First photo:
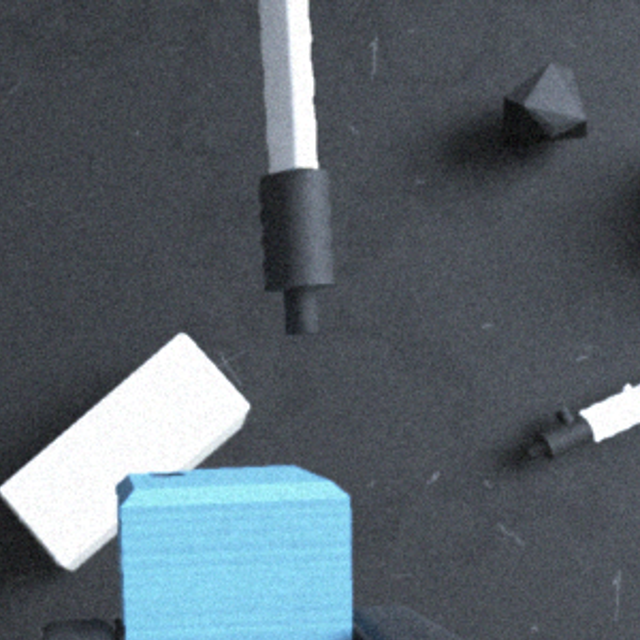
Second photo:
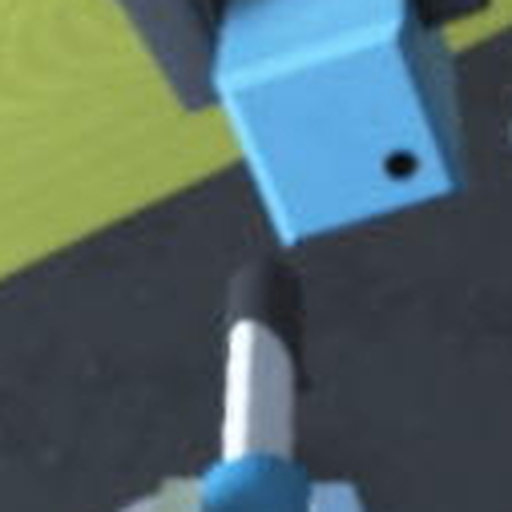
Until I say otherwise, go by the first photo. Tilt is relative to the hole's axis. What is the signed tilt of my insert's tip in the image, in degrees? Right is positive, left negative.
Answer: 2.1°
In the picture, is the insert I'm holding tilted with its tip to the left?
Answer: No
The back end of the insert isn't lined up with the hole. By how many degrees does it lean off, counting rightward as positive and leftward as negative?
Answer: -2.1°
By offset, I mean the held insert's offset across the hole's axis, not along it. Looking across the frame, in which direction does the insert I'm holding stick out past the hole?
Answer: To the right.
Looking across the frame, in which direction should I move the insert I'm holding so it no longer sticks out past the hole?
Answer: To the left.
